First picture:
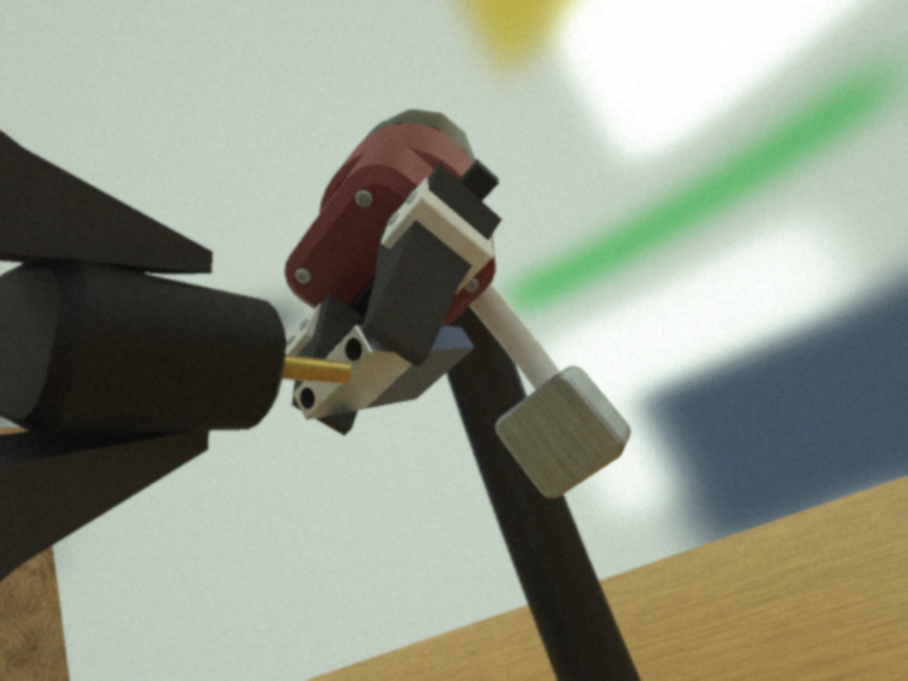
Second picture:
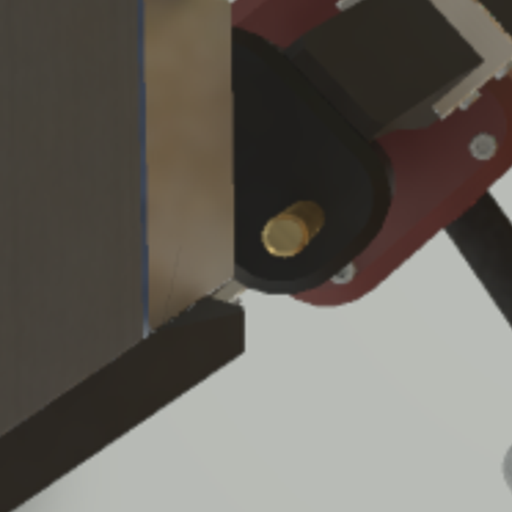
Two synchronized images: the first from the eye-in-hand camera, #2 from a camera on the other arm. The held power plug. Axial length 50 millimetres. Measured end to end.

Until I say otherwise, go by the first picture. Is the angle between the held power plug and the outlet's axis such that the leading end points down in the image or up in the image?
down

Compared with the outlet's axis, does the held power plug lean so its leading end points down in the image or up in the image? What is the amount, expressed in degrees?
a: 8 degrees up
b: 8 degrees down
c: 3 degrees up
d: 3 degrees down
b

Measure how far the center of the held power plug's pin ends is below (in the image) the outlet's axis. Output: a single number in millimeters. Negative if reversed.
-1.7

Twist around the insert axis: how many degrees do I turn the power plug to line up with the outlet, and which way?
41°, counterclockwise

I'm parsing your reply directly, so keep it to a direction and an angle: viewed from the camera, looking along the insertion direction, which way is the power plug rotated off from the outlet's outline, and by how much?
clockwise 41°

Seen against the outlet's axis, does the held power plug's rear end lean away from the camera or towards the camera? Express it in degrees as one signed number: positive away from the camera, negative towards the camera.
1

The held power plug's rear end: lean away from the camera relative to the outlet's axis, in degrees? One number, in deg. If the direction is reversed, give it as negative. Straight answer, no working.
1

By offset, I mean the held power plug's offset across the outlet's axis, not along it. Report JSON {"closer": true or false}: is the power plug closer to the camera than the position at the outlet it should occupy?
{"closer": true}
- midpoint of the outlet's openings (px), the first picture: [329, 374]
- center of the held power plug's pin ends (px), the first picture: [314, 368]
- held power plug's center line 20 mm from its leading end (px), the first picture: [225, 359]
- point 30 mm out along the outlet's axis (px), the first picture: [200, 387]
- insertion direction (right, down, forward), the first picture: [0.54, 0.00, 0.84]
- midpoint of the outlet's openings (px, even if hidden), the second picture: [189, 139]
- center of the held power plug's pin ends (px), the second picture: [218, 168]
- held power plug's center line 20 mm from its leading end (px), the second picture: [251, 160]
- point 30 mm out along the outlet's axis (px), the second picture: [279, 120]
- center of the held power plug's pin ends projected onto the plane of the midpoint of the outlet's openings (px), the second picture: [193, 176]
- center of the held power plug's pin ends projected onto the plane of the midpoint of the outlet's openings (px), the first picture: [338, 366]
